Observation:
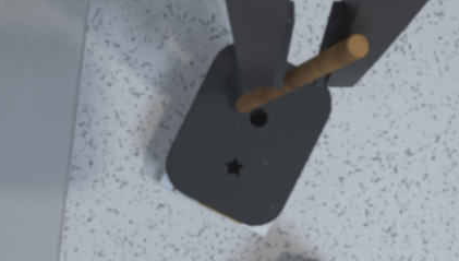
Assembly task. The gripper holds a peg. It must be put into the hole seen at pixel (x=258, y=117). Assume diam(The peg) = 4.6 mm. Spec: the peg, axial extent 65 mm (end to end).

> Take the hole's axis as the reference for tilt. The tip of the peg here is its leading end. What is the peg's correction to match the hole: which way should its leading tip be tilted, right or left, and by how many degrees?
Right, 18.0 degrees
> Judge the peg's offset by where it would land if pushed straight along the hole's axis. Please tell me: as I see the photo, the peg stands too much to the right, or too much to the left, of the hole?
Too much to the left
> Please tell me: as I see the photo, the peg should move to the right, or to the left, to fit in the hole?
To the right
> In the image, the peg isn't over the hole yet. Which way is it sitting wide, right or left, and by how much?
Left, 5.2 mm
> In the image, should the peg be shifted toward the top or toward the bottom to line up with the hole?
Toward the bottom
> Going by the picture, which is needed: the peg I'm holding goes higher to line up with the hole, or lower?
lower
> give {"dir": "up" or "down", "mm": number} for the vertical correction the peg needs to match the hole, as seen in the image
{"dir": "down", "mm": 3.0}
